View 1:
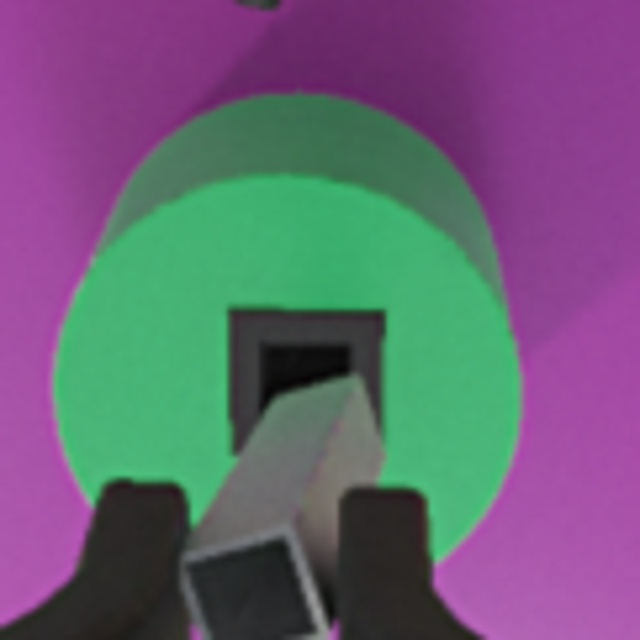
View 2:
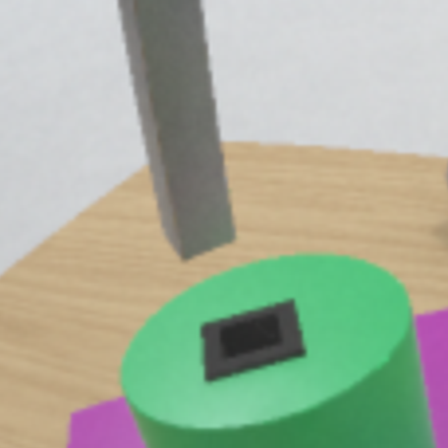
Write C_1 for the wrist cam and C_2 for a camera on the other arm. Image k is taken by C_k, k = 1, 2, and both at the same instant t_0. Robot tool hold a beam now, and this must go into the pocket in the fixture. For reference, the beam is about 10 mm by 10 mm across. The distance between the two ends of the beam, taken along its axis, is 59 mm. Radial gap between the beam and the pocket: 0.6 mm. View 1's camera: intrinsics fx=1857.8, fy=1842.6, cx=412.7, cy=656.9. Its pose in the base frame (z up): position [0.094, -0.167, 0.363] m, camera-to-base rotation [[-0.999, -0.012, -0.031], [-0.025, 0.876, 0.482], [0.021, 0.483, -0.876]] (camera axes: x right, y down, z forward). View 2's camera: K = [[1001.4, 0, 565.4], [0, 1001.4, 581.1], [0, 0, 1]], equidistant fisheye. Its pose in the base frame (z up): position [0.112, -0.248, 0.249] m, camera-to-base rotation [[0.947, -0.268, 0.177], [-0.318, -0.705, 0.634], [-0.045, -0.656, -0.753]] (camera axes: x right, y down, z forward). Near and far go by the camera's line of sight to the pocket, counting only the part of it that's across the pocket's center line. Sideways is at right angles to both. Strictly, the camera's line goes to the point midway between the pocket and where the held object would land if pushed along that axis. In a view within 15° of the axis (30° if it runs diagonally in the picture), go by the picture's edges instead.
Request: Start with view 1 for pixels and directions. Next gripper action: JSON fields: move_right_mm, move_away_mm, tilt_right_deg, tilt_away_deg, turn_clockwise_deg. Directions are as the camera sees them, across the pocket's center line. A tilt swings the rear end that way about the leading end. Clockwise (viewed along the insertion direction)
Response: {"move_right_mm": -3.0, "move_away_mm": 4.5, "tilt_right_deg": 5, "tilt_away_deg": 9, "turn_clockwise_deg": 18}
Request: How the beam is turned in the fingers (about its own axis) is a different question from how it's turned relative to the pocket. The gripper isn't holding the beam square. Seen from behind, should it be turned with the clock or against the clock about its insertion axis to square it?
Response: It should be turned with the clock.
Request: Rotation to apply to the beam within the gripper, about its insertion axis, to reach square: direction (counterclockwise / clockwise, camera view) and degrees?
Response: clockwise, 19°
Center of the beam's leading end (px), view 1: (329, 429)
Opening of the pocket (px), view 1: (305, 387)
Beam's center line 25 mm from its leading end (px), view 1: (302, 488)
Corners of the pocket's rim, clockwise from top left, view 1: (258, 342), (353, 343), (352, 431), (259, 430)
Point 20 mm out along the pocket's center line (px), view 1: (300, 451)
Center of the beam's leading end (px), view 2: (199, 236)
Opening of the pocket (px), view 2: (250, 335)
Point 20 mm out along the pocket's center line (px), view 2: (223, 242)
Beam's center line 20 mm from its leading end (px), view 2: (180, 134)
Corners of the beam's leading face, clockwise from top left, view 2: (162, 233), (215, 212), (238, 239), (183, 262)
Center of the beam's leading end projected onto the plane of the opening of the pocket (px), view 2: (234, 352)
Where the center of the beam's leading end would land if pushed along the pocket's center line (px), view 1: (333, 353)
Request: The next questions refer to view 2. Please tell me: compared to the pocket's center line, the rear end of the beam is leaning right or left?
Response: Right
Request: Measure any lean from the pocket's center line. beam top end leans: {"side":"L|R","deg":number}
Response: {"side":"R","deg":4}
